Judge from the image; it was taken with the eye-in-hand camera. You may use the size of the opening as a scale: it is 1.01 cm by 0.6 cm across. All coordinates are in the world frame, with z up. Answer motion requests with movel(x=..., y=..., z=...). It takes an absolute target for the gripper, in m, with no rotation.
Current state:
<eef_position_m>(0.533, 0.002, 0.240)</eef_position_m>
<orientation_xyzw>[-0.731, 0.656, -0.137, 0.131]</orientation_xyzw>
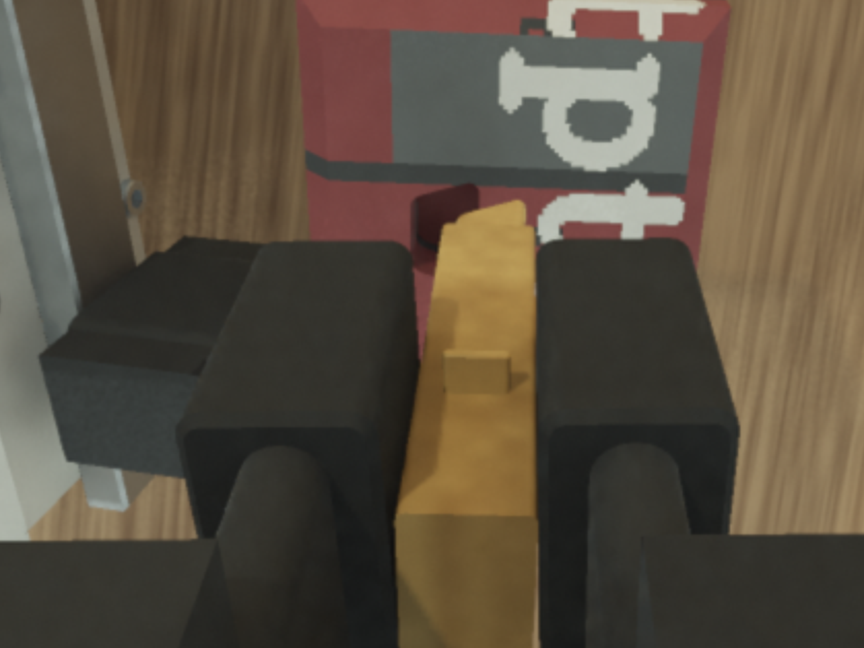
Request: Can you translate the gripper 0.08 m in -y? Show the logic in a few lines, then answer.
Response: Now at (0.533, 0.002, 0.240)
Move by (0.000, -0.080, 0.000)
x: 0.533 + 0.000 = 0.533
y: 0.002 - 0.080 = -0.078
z: 0.240 + 0.000 = 0.240
So: movel(x=0.533, y=-0.078, z=0.240)
